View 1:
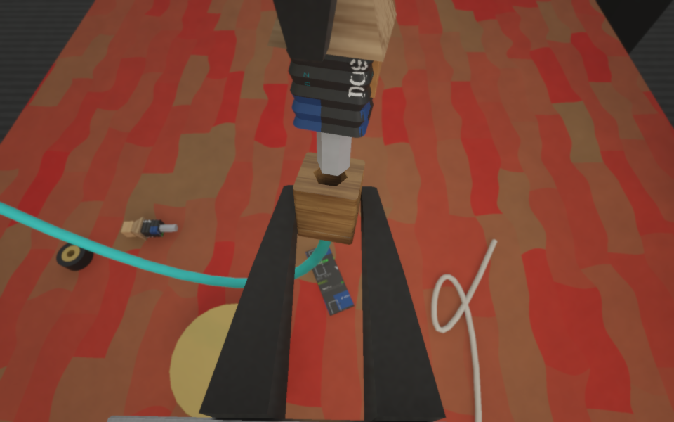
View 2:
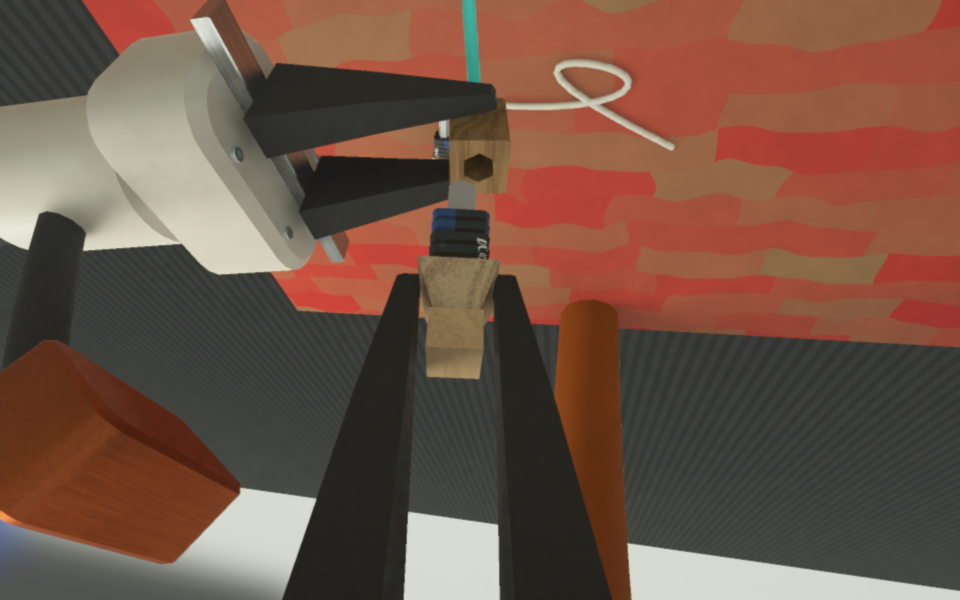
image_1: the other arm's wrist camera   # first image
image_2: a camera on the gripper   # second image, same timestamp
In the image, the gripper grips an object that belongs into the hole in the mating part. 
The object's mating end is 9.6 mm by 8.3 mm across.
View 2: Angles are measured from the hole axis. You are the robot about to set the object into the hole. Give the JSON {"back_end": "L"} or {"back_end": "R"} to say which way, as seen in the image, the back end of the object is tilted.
{"back_end": "L"}
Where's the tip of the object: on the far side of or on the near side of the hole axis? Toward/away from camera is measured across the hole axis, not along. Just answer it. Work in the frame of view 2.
Far side
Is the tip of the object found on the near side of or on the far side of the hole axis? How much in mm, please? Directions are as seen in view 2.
1.6 mm to the far side
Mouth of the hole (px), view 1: (330, 174)
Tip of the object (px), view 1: (333, 165)
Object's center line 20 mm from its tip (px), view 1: (334, 105)
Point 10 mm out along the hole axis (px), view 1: (331, 149)
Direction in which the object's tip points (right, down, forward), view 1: [-0.02, 0.61, 0.80]
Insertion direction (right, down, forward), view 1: [-0.03, 0.64, 0.77]
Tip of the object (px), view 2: (462, 191)
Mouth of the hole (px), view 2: (478, 168)
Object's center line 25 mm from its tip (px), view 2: (459, 250)
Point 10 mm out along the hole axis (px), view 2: (480, 189)
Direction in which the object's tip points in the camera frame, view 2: [0.02, -0.81, 0.59]
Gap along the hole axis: 8.9 mm
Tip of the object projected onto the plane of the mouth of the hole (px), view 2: (462, 172)
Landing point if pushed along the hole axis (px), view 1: (332, 186)
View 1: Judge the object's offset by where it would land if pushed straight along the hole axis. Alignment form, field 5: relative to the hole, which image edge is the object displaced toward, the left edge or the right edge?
Right edge
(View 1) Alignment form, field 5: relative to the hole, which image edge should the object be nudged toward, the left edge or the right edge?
Left edge
